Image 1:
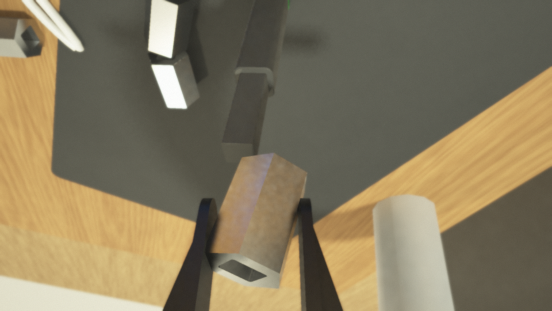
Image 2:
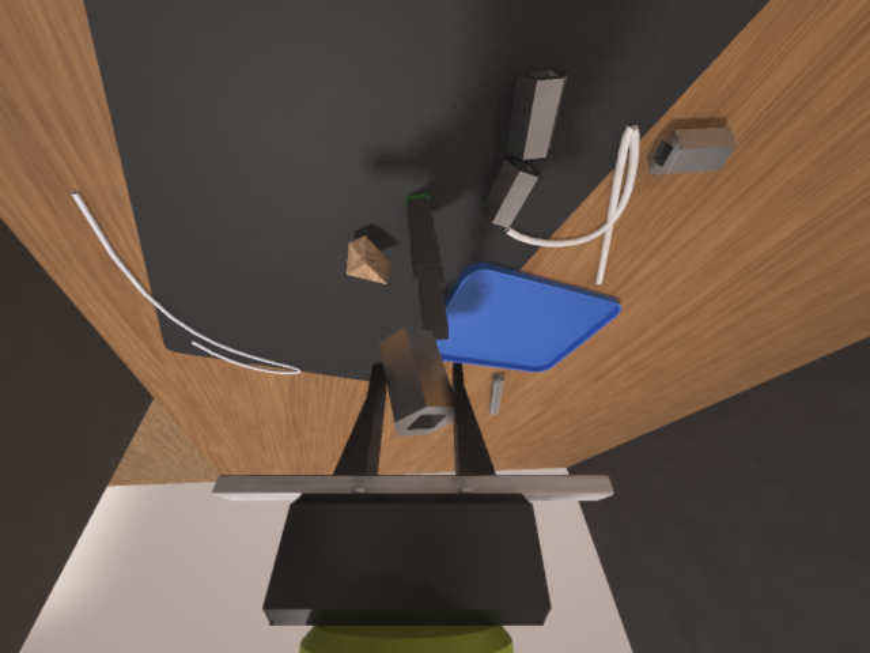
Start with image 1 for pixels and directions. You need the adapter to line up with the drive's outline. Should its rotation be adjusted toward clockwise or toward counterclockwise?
It should be adjusted toward counterclockwise.
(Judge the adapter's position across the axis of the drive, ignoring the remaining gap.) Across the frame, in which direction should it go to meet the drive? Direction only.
left
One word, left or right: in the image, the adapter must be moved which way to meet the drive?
left
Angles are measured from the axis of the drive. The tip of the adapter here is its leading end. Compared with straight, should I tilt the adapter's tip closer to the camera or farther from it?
Farther from the camera.
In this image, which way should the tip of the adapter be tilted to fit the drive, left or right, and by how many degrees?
Left, 9 degrees
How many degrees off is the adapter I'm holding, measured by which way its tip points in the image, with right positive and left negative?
9°
